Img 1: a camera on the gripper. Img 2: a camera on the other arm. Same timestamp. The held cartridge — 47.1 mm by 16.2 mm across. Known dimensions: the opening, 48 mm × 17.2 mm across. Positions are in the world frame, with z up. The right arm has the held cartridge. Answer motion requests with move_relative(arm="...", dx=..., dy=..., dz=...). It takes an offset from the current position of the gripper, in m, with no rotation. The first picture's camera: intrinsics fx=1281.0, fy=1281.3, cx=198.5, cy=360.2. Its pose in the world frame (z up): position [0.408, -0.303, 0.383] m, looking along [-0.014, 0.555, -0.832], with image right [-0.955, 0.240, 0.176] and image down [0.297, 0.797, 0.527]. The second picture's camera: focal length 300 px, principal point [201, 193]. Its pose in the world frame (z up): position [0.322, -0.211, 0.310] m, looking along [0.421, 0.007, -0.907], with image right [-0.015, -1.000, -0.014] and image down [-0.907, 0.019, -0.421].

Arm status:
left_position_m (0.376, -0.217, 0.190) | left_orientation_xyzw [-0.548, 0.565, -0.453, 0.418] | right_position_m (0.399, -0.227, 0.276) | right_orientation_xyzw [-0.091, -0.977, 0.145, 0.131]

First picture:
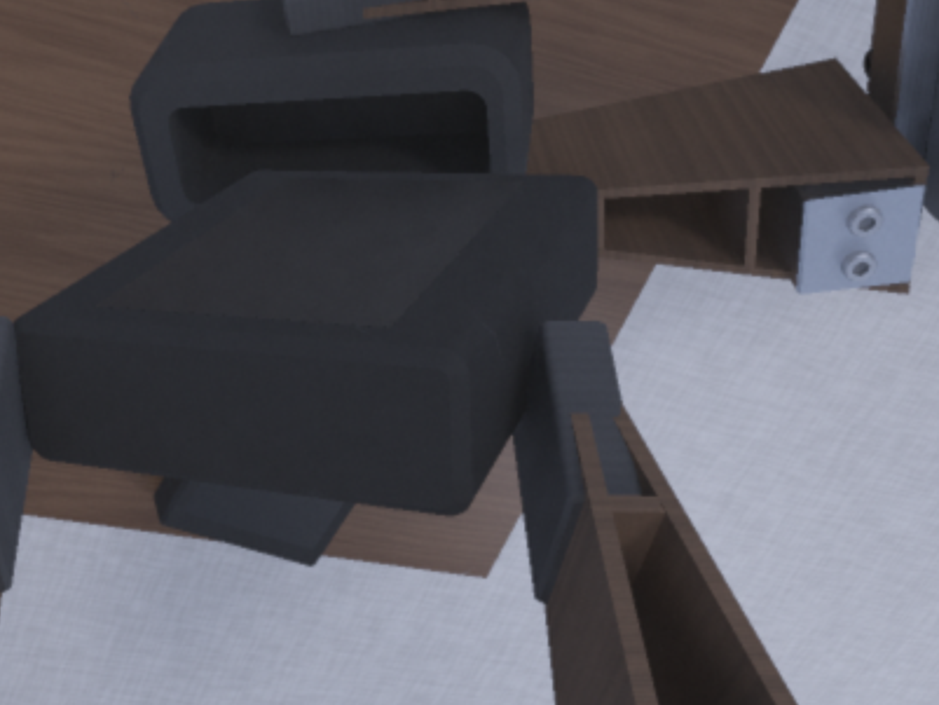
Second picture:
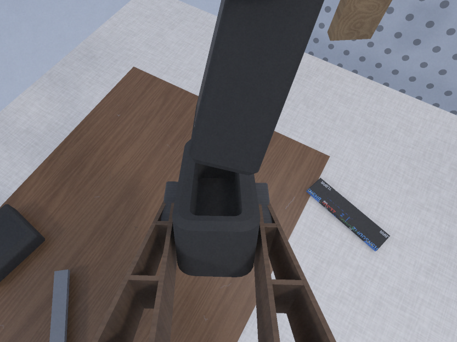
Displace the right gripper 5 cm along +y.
move_relative(arm="right", dx=0.000, dy=0.050, dz=0.000)
